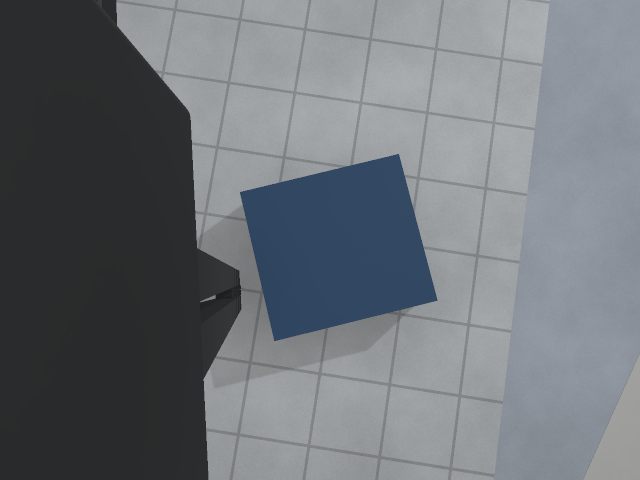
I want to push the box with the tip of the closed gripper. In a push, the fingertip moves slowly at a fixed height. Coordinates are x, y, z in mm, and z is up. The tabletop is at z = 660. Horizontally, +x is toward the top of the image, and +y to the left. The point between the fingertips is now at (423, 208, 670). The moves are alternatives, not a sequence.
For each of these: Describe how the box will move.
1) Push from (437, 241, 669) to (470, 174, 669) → It slides, and turns clockwise by about 25° (seen from above).
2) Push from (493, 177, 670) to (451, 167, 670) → It slides, and turns counterclockwise by about 10° (seen from above).
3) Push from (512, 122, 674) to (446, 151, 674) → It slides, and turns clockwise by about 20° (seen from above).
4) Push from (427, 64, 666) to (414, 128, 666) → It slides, and turns clockwise by about 15° (seen from above).
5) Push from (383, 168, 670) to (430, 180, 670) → It slides, and turns clockwise by about 30° (seen from above).
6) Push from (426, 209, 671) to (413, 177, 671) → It slides, and turns counterclockwise by about 20° (seen from above).
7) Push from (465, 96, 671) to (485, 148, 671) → It slides, and turns counterclockwise by about 30° (seen from above).
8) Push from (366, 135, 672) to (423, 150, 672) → It slides along with almost no turn.
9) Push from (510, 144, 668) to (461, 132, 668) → It slides, and turns clockwise by about 30° (seen from above).
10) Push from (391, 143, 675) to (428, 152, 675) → It slides along with almost no turn.
